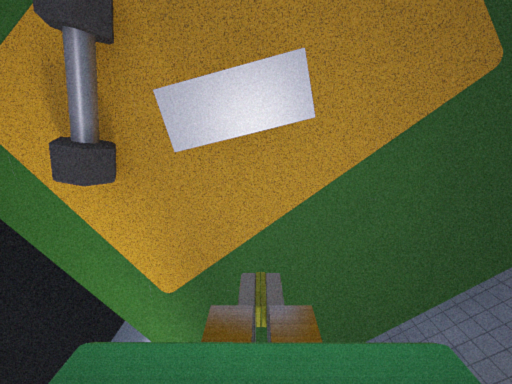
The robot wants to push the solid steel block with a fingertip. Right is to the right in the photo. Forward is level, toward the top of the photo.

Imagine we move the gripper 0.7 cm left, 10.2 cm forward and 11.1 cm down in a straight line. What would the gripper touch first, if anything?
The solid steel block
